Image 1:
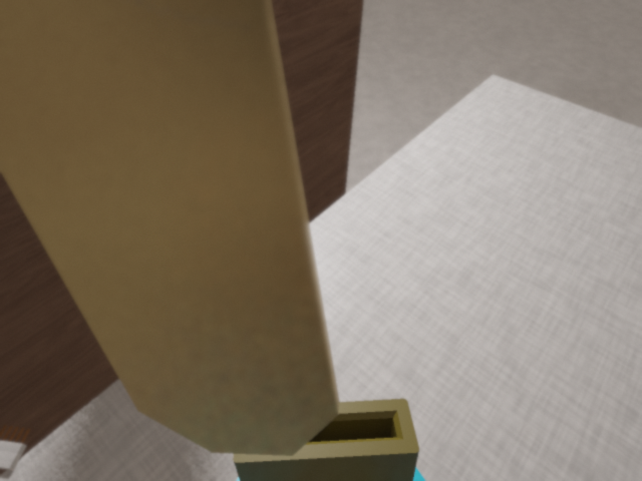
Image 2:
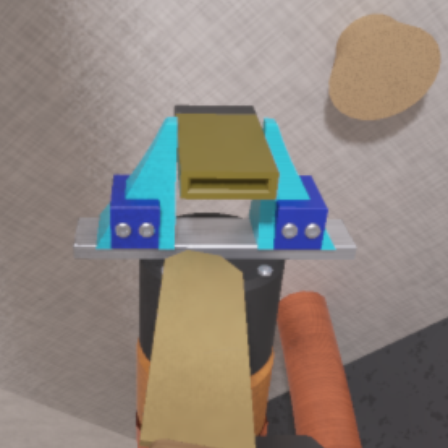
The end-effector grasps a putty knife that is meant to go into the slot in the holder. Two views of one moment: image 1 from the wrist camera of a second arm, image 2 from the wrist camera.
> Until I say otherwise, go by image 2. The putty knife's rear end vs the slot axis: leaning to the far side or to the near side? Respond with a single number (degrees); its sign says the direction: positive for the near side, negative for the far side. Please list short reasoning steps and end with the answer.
If it were straight, the putty knife would be seen about 34° from end-on
It's seen about 29° from end-on
Its rear end leans 34 - 29 = 5° to the near side, so its tip points to the far side
Answer: +5

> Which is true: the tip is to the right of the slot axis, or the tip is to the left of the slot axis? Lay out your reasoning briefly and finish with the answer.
Tip at (203, 253), slot at (229, 185)
Gap along the axis ≈ 18.2 mm
Pushed straight in, it lands at (199, 221)
Its miss has a component of 35.9 px left
Scale that way ≈ 3.29 px/mm
Offset = 35.9 / 3.29 = 10.9 mm
Answer: left

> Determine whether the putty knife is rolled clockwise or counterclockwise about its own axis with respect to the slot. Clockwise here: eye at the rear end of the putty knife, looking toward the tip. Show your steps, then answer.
Across its tip, its midline runs from (187, 250) to (220, 256)
Matched to the slot, that would run from (187, 253) to (220, 254)
So it's rolled about 8° clockwise
Answer: clockwise

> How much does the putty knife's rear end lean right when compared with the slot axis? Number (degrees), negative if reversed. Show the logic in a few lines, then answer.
Tip at (203, 253)
50 mm back along its center line: (200, 366)
If it were straight, that would be at (220, 380)
The difference has a component of 17.4 px left
At about 4.56 px/mm, that's 17.4 / 4.56 = 3.8 mm
Its rear end leans asin(3.8 / 50) = 4° that way, so its tip points right
Answer: -4

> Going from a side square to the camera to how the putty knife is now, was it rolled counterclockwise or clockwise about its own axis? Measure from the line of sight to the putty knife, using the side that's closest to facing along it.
clockwise

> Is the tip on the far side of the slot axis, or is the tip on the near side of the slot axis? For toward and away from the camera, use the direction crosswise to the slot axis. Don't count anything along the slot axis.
far side

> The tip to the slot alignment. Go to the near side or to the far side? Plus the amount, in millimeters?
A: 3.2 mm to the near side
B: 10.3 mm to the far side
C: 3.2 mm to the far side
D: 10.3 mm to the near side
D
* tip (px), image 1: (252, 451)
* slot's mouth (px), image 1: (324, 428)
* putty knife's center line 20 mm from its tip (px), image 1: (203, 319)
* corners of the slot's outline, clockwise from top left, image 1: (255, 422), (393, 415), (397, 434), (253, 442)
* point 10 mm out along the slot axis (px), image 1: (322, 392)
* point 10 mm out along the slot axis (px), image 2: (233, 202)
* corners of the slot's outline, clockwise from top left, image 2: (190, 180), (268, 180), (267, 191), (190, 190)

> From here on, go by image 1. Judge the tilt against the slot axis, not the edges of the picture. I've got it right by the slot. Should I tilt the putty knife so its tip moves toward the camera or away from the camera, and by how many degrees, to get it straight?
Tip away from the camera, 5°
